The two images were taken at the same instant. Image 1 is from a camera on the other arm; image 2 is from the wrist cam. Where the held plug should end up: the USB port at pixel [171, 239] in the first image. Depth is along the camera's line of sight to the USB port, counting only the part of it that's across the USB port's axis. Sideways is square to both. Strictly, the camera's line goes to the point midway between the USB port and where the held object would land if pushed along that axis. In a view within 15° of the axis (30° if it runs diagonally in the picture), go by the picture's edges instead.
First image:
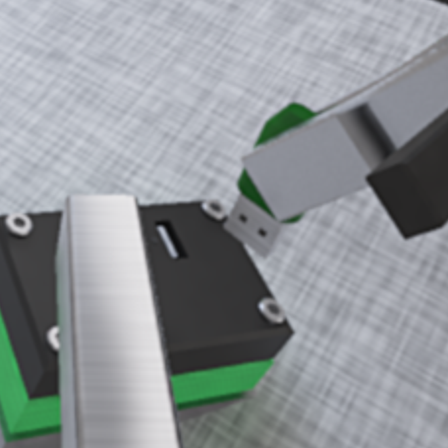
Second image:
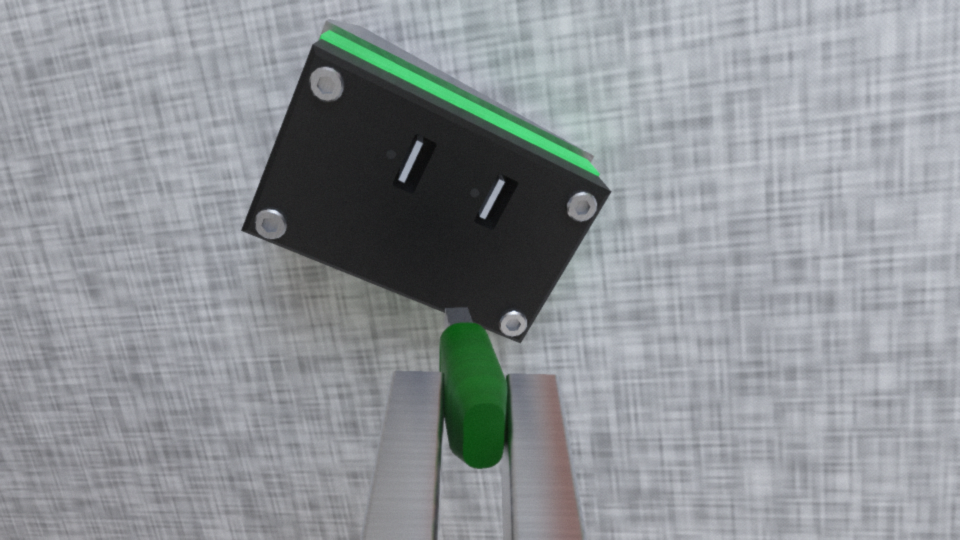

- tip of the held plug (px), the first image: [248, 240]
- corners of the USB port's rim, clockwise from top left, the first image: [153, 221], [169, 219], [189, 257], [173, 259]
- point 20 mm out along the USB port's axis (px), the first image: [201, 190]
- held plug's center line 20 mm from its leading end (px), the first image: [281, 174]
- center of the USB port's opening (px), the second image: [496, 202]
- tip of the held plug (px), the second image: [455, 335]
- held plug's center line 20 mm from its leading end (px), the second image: [469, 384]
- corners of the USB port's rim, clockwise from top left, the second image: [498, 172], [519, 182], [493, 230], [473, 221]
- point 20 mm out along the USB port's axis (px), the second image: [506, 235]
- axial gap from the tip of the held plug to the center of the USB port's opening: 26.9 mm
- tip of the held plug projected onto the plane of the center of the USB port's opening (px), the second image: [450, 277]
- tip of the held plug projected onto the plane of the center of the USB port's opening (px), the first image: [202, 307]

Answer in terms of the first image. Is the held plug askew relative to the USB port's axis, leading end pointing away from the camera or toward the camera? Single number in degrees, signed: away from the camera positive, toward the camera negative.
-5

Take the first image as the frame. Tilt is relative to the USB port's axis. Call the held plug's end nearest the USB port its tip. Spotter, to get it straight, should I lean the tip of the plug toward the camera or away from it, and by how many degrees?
Away from the camera, 5°

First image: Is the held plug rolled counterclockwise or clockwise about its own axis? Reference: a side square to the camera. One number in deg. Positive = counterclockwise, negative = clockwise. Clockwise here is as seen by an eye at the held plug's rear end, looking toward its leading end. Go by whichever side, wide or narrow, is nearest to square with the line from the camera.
-16

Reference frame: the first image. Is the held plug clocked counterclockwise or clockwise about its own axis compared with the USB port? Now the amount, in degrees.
counterclockwise, 25°

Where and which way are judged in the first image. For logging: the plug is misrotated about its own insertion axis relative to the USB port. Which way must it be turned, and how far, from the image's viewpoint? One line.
clockwise 25 degrees

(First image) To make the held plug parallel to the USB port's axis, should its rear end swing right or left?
right

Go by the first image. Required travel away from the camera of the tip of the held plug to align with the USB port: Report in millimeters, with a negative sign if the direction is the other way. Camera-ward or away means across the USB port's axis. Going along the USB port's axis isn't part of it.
+13.9

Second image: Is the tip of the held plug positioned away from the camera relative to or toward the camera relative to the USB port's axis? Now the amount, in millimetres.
away, 16.2 mm

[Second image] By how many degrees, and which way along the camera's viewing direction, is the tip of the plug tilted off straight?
6° away from the camera

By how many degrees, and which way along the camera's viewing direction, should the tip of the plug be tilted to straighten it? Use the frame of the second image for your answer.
6° toward the camera
